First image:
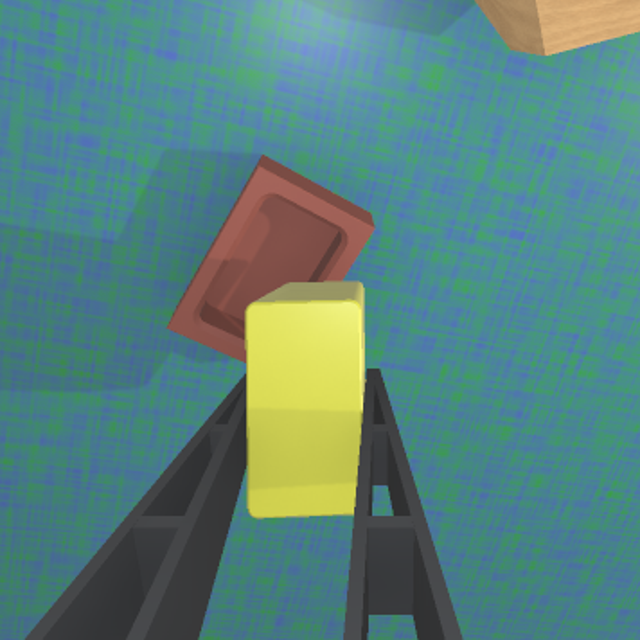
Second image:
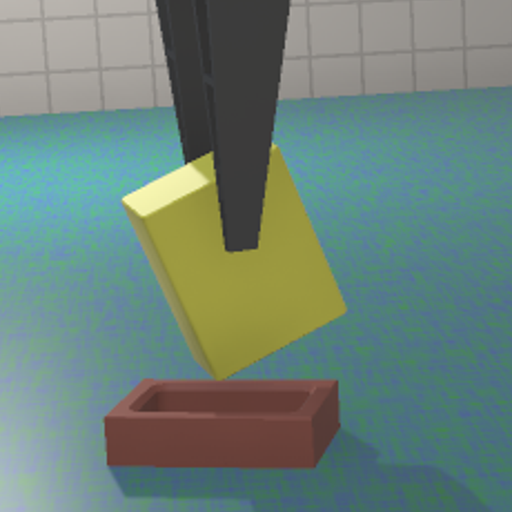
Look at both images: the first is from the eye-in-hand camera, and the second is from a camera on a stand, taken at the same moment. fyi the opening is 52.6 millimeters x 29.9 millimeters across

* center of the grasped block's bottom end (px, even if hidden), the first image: [324, 356]
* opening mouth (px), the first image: [270, 279]
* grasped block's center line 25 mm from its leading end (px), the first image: [318, 372]
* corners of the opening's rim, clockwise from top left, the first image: [267, 195], [346, 236], [272, 355], [194, 321]
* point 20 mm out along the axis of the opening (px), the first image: [265, 306]
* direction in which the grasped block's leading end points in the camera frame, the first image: [-0.04, 0.05, 1.00]
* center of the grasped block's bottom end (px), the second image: [270, 335]
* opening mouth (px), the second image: [223, 397]
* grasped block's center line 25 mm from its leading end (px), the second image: [242, 272]
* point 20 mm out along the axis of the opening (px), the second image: [219, 337]
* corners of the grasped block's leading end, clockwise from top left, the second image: [194, 358], [319, 291], [347, 312], [219, 382]
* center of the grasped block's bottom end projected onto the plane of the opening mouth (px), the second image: [272, 375]
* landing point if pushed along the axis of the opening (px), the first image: [324, 335]
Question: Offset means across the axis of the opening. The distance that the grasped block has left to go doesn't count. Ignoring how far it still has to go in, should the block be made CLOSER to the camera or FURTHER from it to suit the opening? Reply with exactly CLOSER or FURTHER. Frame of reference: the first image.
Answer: CLOSER
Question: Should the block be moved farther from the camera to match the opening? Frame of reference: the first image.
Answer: No
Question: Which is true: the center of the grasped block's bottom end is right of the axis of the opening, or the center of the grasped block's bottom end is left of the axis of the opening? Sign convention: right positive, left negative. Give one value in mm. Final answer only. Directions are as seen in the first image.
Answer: 19.9
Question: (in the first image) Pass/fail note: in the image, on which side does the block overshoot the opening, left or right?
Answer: Right
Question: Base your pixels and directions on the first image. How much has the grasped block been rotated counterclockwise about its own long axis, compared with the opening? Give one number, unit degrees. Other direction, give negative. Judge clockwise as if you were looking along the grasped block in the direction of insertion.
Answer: 31
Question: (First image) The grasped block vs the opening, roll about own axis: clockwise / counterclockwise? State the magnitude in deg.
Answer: 31° counterclockwise
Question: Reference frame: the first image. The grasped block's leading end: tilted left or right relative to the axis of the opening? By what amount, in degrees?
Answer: 6° right
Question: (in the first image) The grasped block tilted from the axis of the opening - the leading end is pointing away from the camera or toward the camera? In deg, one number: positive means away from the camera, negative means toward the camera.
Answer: 21
